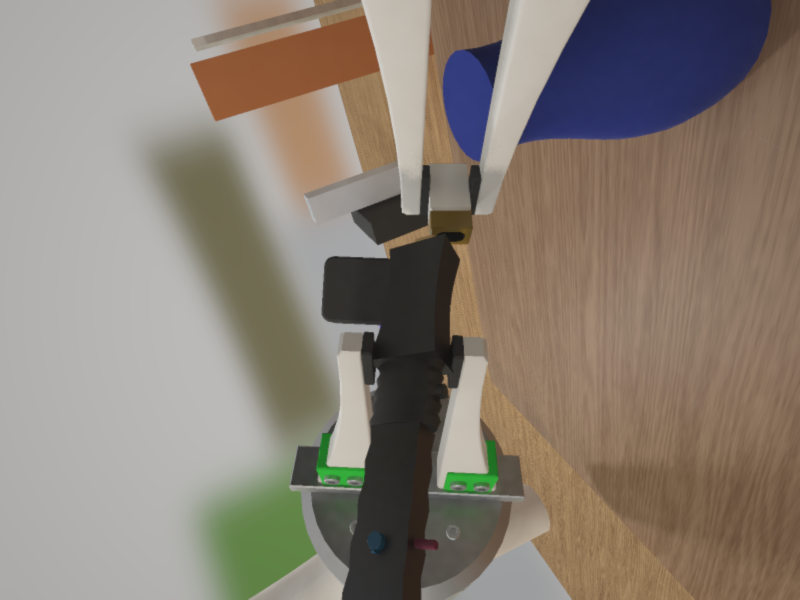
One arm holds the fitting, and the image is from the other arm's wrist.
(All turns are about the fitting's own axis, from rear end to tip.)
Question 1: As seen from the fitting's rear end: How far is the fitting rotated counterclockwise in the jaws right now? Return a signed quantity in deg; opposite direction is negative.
+28
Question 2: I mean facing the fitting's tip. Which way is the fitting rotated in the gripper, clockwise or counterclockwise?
Clockwise
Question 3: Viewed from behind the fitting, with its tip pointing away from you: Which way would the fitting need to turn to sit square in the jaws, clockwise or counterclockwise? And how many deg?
28 degrees clockwise
